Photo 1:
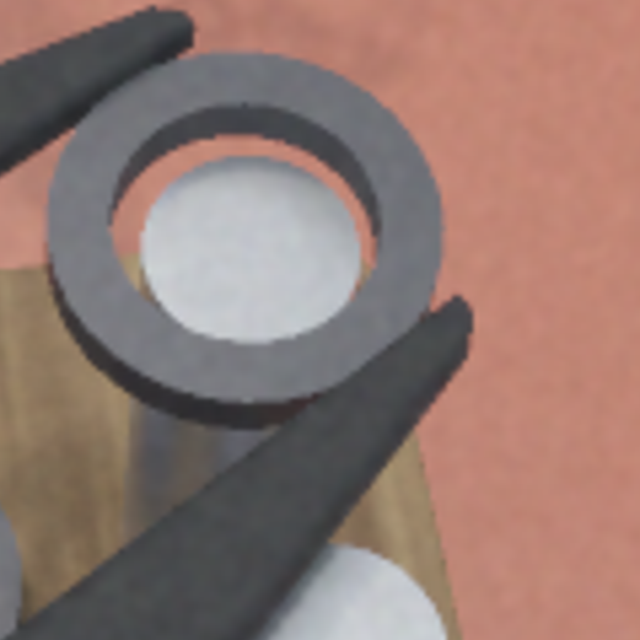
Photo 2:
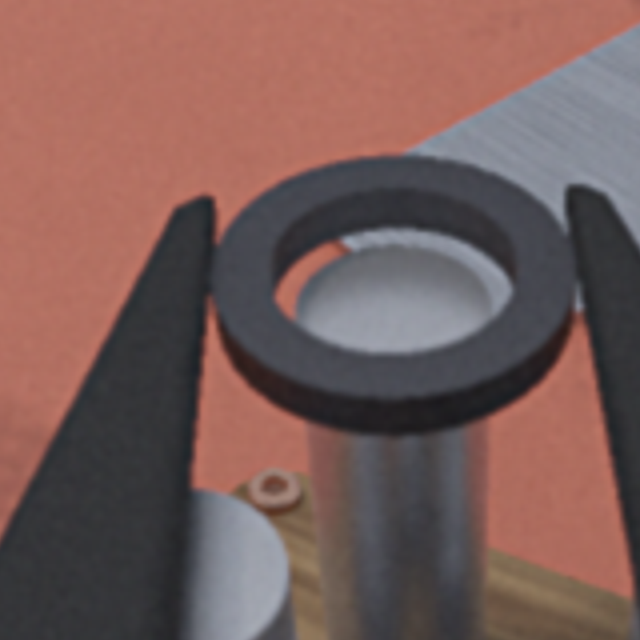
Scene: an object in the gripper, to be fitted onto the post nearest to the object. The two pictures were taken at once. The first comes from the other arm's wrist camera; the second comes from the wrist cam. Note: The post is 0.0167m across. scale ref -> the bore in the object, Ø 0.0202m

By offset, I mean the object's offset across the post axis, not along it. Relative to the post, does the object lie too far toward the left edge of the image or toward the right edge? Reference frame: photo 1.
It lies too far toward the left edge.
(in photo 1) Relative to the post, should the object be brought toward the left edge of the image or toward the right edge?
It should be brought toward the right edge.
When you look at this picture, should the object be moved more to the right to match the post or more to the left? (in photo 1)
right
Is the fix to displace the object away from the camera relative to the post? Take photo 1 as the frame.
Yes
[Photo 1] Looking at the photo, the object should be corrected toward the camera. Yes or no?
No
